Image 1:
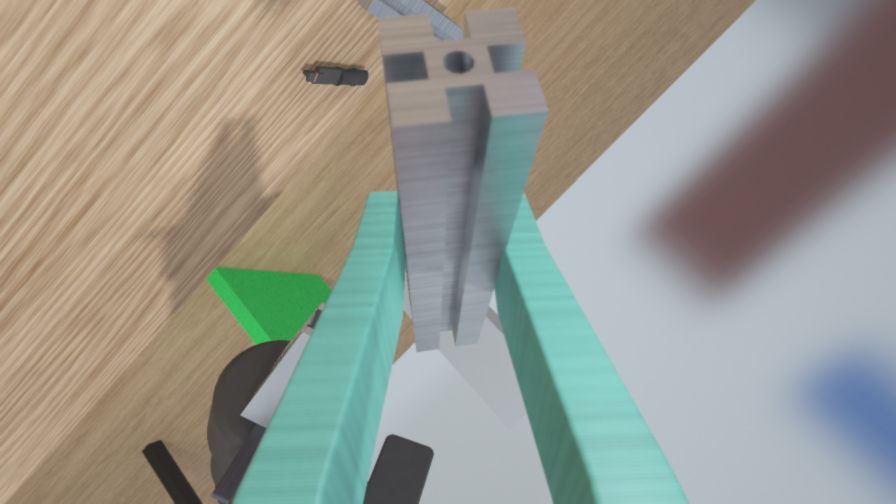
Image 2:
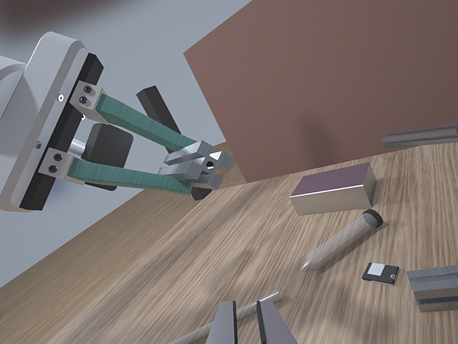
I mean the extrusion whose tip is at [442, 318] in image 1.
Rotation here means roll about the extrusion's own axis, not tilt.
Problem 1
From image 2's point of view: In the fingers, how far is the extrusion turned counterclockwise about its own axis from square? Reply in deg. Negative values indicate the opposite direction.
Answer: -7
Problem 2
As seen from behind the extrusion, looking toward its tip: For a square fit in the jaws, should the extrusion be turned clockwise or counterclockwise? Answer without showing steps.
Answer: Clockwise
